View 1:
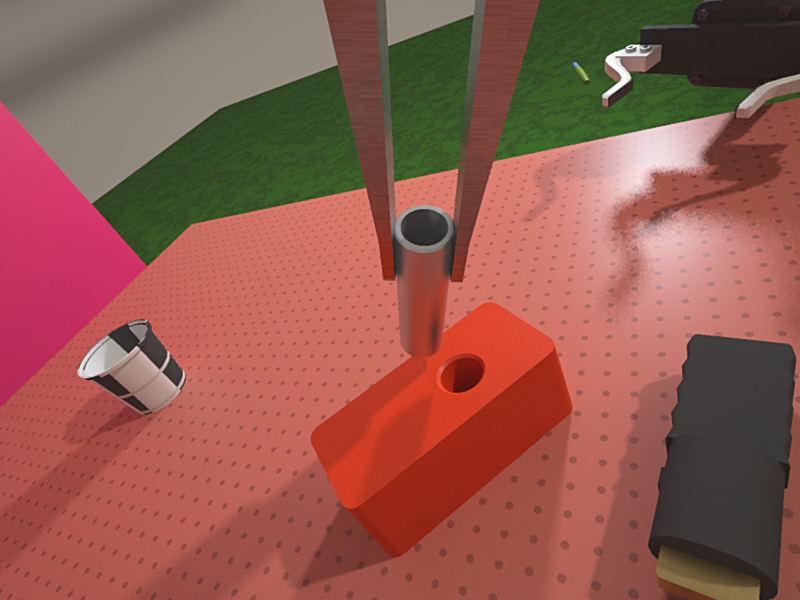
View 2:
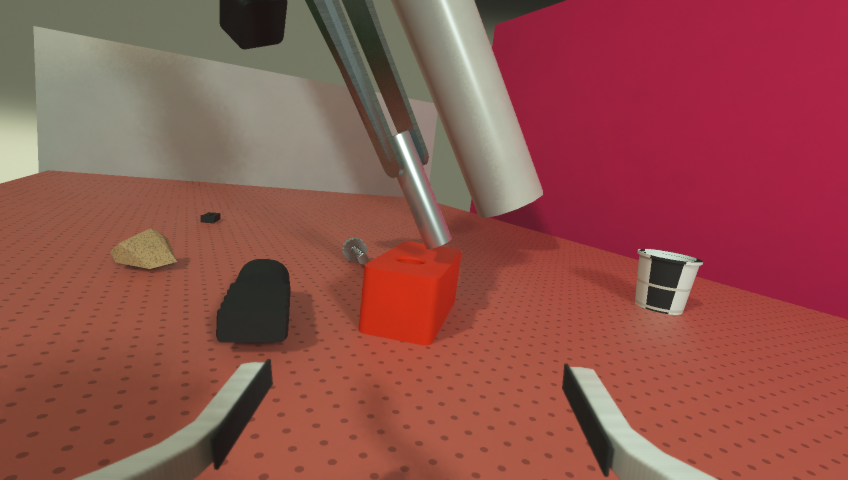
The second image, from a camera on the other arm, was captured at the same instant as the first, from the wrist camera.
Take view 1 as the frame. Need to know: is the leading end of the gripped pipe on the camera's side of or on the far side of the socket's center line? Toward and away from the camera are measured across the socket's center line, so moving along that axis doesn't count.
Far side

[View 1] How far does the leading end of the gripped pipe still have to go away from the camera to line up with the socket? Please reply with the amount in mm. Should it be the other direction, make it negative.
-12.1

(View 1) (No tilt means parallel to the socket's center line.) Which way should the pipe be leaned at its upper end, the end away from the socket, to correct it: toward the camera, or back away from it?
Back away from it

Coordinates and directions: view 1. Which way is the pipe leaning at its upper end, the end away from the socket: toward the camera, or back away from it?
Toward the camera
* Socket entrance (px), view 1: (460, 372)
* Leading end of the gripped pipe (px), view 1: (421, 338)
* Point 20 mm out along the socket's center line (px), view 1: (440, 331)
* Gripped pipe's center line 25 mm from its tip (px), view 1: (422, 300)
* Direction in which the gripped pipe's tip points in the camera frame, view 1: [0.02, 0.53, 0.85]
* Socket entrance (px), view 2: (410, 260)
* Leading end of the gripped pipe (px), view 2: (439, 243)
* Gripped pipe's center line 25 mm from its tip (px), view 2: (420, 198)
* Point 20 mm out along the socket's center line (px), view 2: (414, 222)
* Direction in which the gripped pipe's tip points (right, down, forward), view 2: [0.38, 0.91, 0.18]
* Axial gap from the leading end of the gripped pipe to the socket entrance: 10.6 mm
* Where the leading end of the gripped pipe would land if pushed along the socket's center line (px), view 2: (436, 263)
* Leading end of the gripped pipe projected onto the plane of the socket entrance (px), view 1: (431, 358)

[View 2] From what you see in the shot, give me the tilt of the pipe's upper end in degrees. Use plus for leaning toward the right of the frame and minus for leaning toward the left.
-29°

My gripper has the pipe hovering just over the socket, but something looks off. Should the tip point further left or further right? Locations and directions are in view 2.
Further left.
